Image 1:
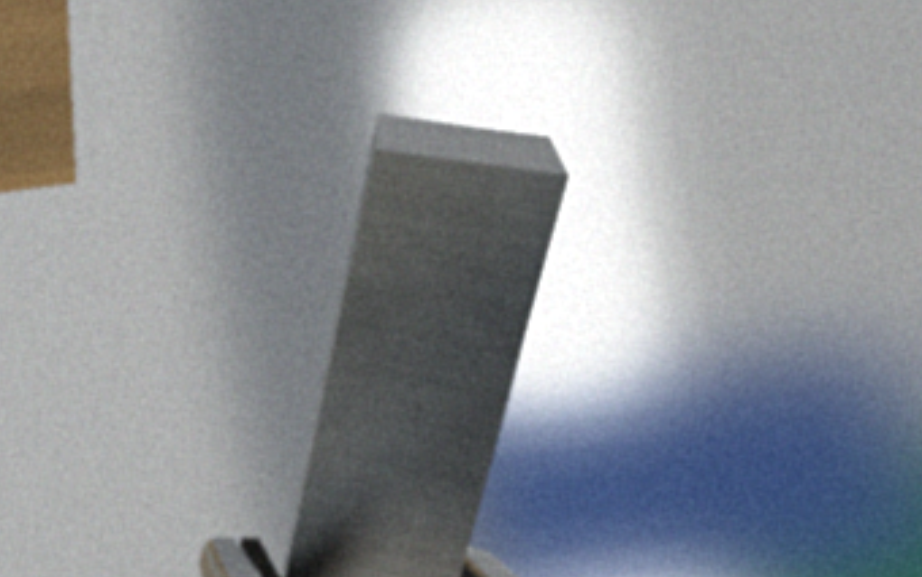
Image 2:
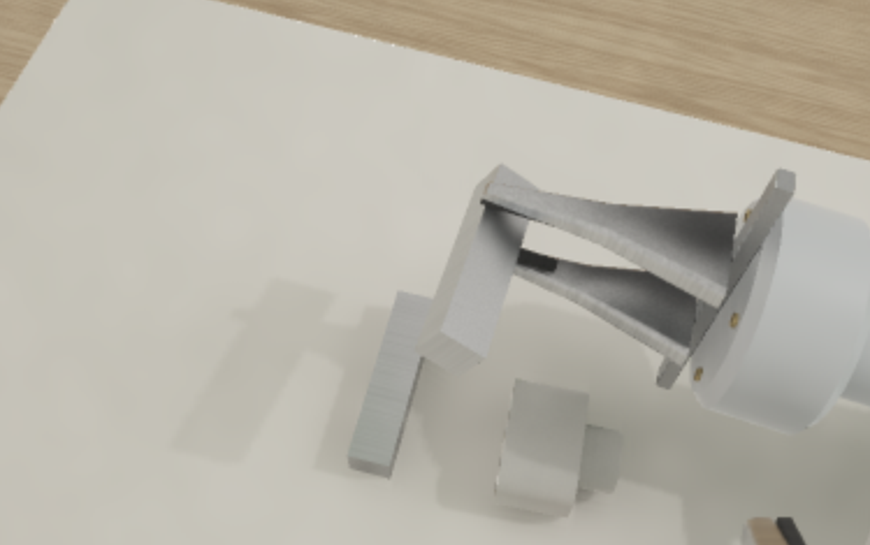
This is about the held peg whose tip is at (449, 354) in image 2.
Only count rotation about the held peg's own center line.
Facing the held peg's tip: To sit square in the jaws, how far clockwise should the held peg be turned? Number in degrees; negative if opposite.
-24

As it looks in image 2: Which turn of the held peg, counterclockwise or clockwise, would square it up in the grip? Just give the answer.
counterclockwise

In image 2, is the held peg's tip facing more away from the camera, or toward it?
toward

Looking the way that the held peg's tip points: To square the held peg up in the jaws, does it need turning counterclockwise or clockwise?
clockwise
